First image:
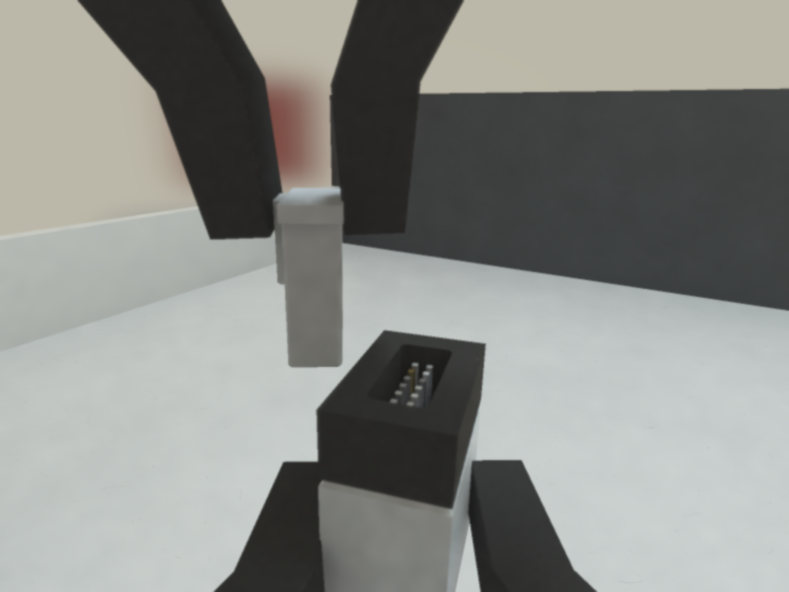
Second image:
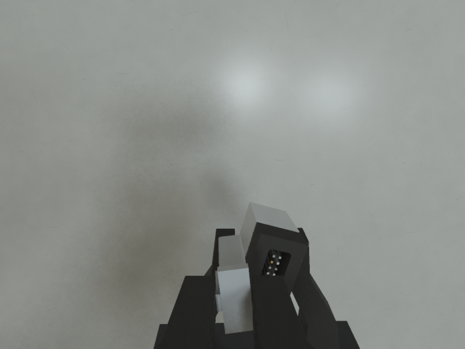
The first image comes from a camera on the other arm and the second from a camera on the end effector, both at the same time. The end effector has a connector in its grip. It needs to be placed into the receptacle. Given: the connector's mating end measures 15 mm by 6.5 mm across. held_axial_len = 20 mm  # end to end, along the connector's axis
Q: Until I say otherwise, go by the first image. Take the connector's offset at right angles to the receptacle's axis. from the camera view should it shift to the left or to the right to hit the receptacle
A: to the right
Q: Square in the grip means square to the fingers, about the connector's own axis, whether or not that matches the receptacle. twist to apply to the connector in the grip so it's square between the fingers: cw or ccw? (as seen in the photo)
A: cw
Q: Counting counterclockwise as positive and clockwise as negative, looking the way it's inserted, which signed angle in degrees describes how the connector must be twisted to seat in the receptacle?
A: -22°
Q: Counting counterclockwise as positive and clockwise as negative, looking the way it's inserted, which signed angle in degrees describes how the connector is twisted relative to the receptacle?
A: 22°
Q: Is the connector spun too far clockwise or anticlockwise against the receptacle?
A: anticlockwise
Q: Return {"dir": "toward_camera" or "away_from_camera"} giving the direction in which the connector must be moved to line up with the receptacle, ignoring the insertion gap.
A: {"dir": "toward_camera"}
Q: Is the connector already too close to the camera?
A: No
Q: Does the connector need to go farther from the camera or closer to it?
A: Closer to the camera, by 7 mm.
